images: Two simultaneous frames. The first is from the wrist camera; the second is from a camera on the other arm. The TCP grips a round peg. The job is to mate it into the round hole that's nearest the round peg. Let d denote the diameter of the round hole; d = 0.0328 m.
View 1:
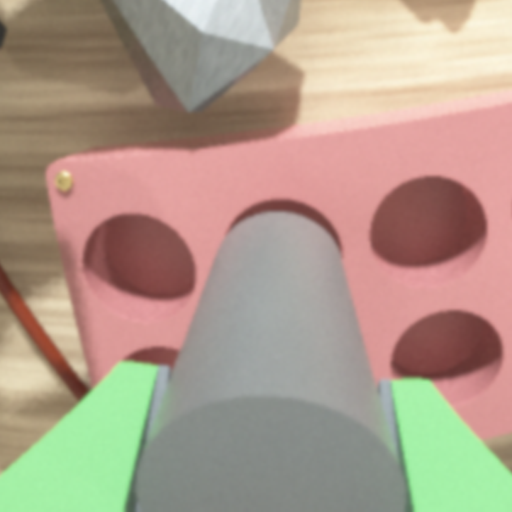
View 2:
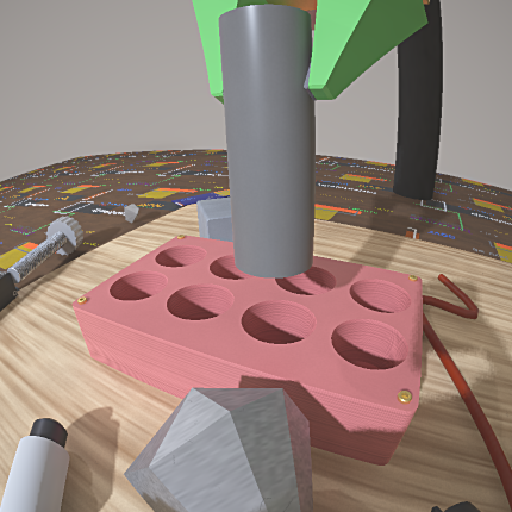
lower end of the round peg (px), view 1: (278, 273)
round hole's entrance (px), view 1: (282, 255)
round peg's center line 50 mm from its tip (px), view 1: (274, 367)
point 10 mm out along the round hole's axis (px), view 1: (280, 266)
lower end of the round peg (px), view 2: (273, 260)
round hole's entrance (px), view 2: (278, 320)
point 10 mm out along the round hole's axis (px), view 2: (279, 300)
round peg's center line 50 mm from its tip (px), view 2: (270, 123)
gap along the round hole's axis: 30 mm
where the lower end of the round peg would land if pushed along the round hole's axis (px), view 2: (272, 325)
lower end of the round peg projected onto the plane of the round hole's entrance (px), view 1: (283, 239)
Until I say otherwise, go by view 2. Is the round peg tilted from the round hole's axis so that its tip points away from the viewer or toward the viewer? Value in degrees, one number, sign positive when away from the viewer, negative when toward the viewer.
-1
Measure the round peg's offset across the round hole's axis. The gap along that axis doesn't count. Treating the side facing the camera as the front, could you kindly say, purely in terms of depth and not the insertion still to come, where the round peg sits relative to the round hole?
In front of it
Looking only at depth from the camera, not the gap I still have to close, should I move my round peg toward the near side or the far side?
Toward the far side.
